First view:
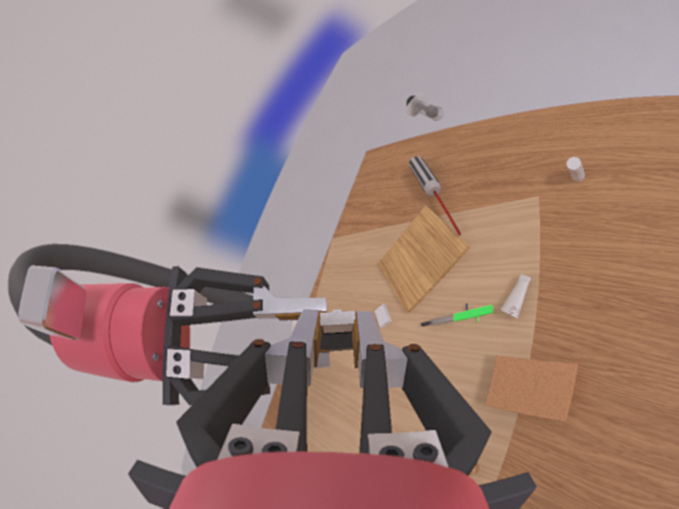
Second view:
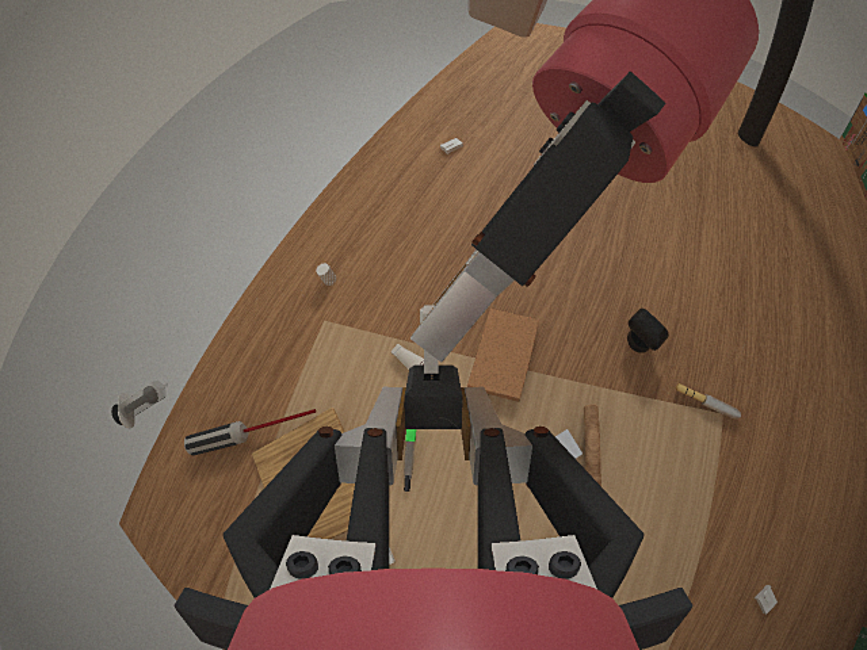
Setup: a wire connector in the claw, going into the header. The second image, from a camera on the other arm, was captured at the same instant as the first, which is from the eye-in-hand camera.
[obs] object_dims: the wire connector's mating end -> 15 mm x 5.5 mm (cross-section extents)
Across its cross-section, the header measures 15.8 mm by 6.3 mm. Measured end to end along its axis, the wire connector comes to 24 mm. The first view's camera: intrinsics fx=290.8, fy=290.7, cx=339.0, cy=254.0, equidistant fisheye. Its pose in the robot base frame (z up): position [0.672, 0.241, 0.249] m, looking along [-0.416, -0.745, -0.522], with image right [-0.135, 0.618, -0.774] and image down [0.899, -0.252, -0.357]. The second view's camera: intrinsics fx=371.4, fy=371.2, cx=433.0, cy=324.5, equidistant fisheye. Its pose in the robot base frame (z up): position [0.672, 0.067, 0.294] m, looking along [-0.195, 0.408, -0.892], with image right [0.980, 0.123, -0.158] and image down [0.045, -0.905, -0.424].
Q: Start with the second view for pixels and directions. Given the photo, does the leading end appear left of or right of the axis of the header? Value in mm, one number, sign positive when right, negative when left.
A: 0

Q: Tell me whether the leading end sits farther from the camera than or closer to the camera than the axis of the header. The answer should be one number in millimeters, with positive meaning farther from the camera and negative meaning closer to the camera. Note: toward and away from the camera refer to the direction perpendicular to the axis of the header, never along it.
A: 0

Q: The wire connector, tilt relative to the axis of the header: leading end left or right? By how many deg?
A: 0 degrees

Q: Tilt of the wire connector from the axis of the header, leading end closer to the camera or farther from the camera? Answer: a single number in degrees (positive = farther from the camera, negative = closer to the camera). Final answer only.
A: 0

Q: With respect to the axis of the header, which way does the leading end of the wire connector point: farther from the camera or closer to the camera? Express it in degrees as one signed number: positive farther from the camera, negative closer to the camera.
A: 0

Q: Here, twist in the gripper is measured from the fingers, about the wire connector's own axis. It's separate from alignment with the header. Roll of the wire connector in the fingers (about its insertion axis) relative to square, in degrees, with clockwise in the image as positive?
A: -5°

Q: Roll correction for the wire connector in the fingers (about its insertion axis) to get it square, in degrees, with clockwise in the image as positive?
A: 5°

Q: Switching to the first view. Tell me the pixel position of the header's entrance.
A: (337, 328)

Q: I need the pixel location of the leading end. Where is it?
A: (337, 327)

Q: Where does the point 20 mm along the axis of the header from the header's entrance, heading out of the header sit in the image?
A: (337, 321)

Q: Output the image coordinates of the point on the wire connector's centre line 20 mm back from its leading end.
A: (337, 319)

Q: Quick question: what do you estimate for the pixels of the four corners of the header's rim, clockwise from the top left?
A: (323, 323), (351, 322), (352, 332), (323, 334)

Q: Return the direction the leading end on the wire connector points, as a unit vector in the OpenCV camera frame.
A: [-0.01, 0.42, 0.91]

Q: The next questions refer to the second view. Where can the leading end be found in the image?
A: (431, 367)

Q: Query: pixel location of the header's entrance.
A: (431, 373)

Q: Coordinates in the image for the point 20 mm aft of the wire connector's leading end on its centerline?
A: (431, 319)

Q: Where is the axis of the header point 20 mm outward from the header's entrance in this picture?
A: (431, 325)

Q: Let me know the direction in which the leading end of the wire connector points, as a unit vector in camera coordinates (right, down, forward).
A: [0.00, 0.97, 0.23]

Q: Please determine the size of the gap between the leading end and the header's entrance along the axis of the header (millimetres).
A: 3 mm

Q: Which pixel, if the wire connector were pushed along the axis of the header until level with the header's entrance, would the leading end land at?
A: (431, 373)

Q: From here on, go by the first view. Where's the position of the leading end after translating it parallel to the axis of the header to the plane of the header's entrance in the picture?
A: (337, 328)

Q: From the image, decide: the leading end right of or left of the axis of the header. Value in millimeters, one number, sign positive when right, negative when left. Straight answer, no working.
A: 0

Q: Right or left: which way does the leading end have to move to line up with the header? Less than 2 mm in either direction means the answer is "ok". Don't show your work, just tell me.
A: ok
